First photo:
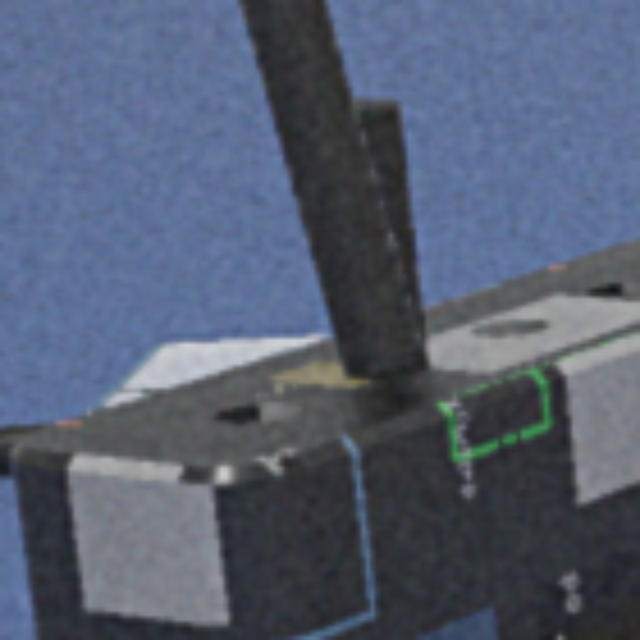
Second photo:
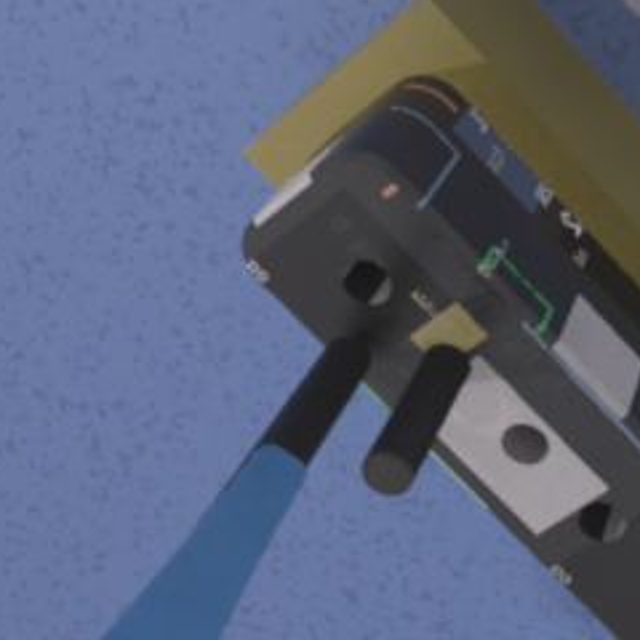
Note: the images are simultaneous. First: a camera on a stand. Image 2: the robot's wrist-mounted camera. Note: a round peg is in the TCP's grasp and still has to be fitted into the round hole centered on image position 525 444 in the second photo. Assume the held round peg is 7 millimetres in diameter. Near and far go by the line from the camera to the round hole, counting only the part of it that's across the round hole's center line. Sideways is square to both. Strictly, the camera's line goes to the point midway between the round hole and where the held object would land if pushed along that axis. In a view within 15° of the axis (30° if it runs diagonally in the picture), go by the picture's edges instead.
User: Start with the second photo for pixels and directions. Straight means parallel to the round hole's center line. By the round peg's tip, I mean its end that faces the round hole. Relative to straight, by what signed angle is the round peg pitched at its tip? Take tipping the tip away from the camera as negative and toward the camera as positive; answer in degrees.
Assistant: -10°
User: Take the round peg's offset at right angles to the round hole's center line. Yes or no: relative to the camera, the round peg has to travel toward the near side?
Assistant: No
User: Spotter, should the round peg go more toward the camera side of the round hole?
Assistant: No
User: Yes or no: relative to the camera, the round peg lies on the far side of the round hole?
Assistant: No
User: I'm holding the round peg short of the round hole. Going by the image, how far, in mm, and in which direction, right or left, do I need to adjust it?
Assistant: 28.4 mm, right
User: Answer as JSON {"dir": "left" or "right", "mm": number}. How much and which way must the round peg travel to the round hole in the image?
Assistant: {"dir": "right", "mm": 28.4}
